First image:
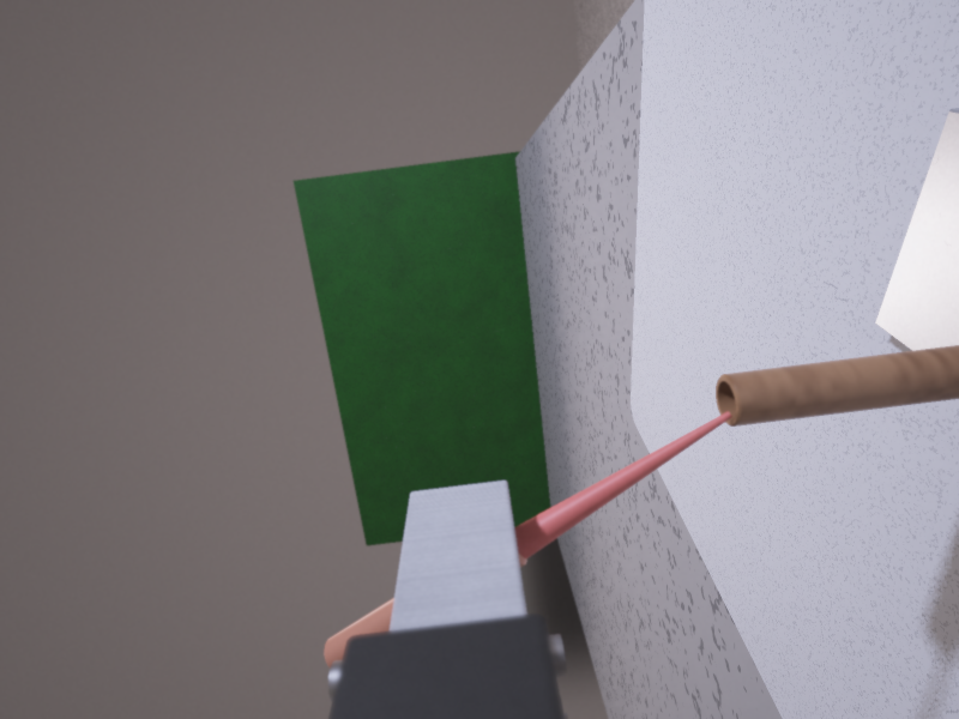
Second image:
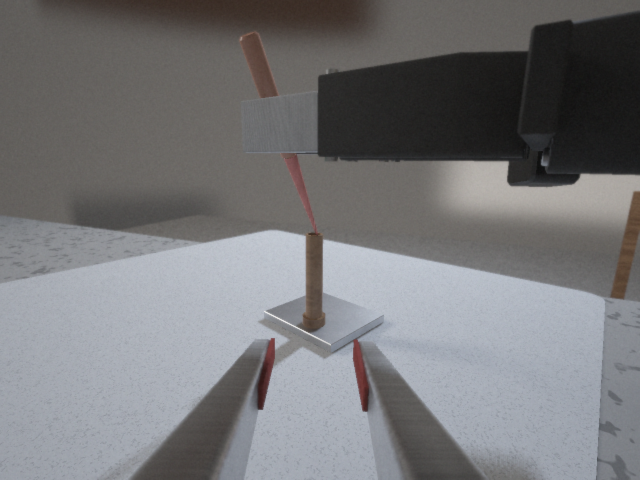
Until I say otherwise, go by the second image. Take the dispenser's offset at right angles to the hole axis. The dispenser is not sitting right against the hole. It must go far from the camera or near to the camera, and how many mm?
Far from the camera, by 3 mm.
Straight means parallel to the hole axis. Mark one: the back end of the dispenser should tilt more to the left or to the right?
right
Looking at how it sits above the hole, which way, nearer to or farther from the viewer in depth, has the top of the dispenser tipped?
Toward the viewer
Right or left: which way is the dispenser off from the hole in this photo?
It's off to the right.
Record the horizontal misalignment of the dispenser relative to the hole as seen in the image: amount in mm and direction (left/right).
2 mm right
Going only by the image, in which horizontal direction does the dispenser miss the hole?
Rightward
